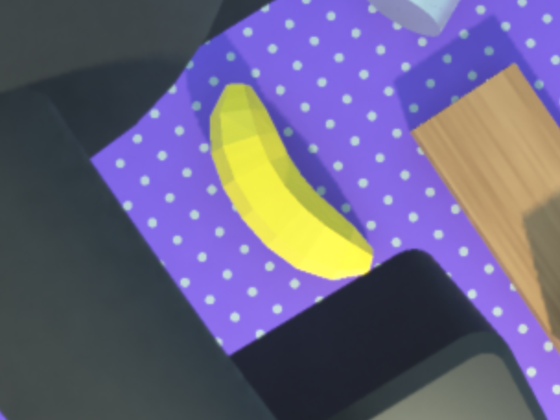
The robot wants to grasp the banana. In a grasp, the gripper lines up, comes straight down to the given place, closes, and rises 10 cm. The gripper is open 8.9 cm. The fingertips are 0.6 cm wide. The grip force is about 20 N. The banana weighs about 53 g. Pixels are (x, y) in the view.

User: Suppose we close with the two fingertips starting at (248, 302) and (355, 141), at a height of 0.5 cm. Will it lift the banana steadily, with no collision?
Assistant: Yes
